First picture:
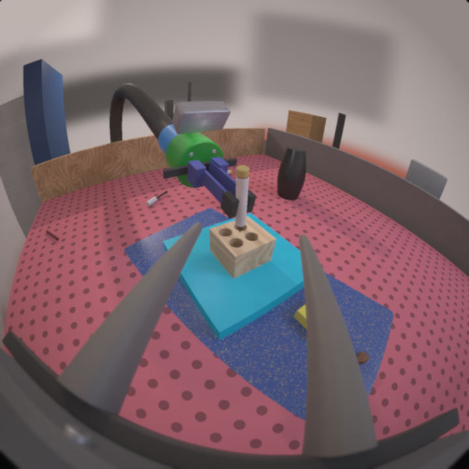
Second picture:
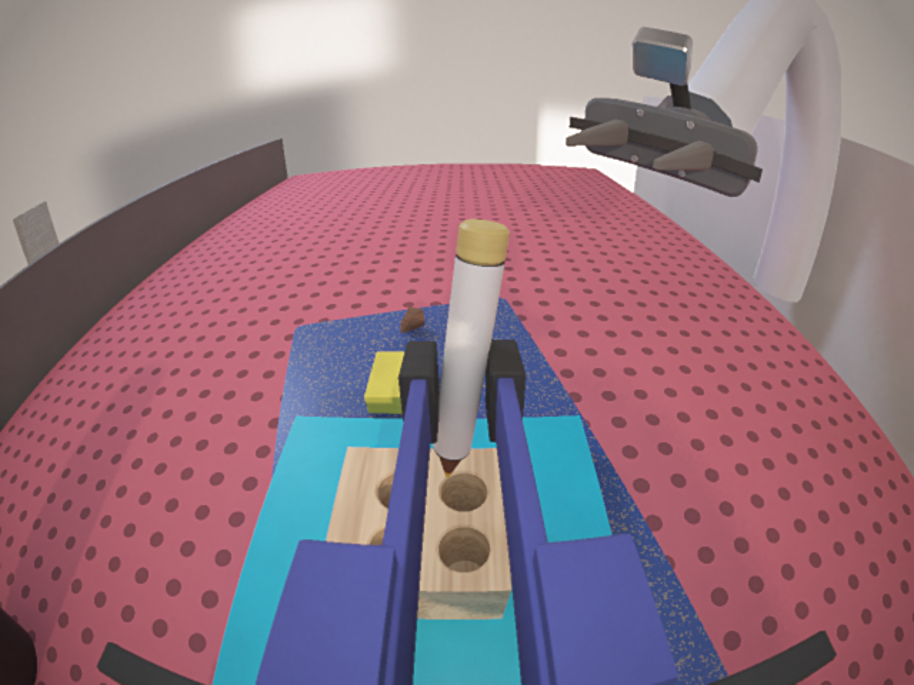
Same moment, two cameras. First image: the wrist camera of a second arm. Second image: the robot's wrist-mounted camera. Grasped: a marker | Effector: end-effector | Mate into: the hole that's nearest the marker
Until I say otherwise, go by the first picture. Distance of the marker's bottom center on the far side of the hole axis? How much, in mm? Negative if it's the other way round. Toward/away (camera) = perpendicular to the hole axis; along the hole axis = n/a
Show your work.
The first picture: bottom at (240, 232), hole at (236, 242)
The second picture: bottom at (447, 476), hole at (463, 490)
Let g be the gap along the axis, d the offset away from the first picture's camera, and s the offset to the right in the first picture
s ≈ 3.5 mm
In the first picture it looks 12.4 mm out along the axis: 0.77 g + 0.64 d - 0.01 s = 12.4
In the second picture it looks 5.2 mm out along the axis: 0.54 g - 0.66 d + 0.53 s = 5.2
Solving: g = 12.1 mm, d = 4.8 mm
=> 4.8
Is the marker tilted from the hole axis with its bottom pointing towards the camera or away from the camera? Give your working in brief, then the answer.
If it were straight, the marker would be seen about 53° from end-on
It's seen about 44° from end-on
Its rear end leans 53 - 44 = 9° towards the camera, so its bottom points away from the camera
=> away
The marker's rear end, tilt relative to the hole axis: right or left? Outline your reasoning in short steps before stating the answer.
Bottom at (240, 232)
50 mm back along its center line: (241, 198)
If it were straight, that would be at (243, 194)
The difference has a component of 1.9 px left
At about 0.95 px/mm, that's 1.9 / 0.95 = 2.0 mm
Its rear end leans asin(2.0 / 50) = 2° that way, so its bottom points right
=> left
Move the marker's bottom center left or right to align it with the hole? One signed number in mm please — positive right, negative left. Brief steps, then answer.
Bottom at (240, 232), hole at (236, 242)
Gap along the axis ≈ 12.1 mm
Pushed straight in, it lands at (239, 240)
Its miss has a component of 2.8 px right
Scale that way ≈ 0.81 px/mm
Offset = 2.8 / 0.81 = 3.5 mm
=> -3.5
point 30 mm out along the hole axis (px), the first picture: (238, 222)
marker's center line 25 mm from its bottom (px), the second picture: (455, 424)
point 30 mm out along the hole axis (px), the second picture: (463, 440)
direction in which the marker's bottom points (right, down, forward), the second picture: [-0.12, 0.86, 0.49]
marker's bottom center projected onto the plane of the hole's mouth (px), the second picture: (448, 494)
